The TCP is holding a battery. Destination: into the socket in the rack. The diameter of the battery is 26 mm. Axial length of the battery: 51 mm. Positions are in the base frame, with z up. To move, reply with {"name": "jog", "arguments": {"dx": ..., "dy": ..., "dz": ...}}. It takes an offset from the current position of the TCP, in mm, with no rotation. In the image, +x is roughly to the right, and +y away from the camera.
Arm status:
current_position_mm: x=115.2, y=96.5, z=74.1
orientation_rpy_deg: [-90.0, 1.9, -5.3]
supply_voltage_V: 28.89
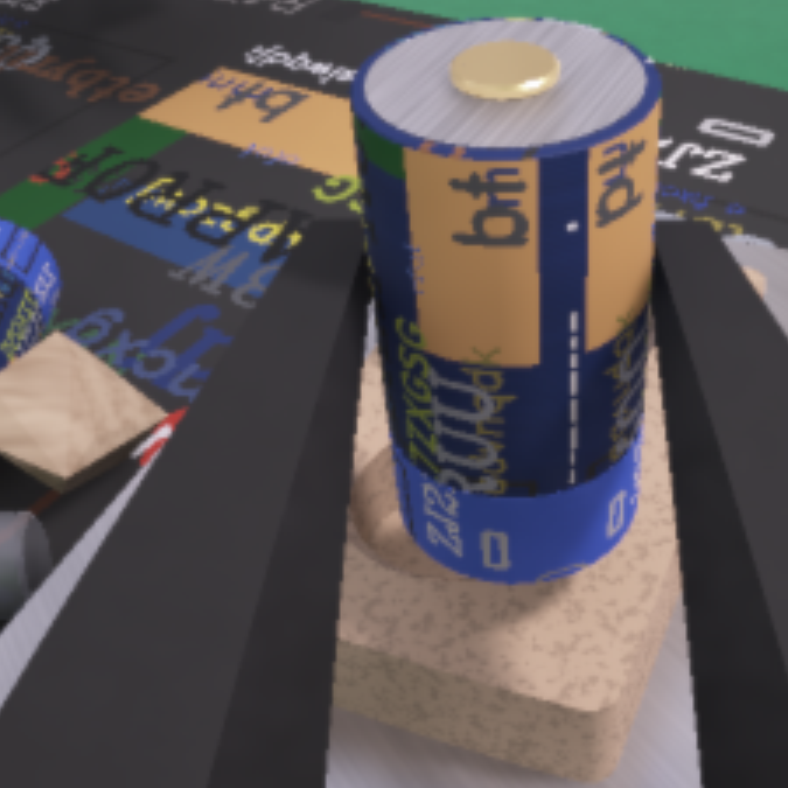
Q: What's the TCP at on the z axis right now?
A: 74.1
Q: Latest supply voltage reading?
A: 28.89 V
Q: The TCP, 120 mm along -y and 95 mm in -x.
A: {"name": "jog", "arguments": {"dx": -95.0, "dy": -120.0, "dz": 0.0}}
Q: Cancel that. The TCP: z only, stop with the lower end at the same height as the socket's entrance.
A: {"name": "jog", "arguments": {"dx": 0.0, "dy": 0.0, "dz": -9.4}}
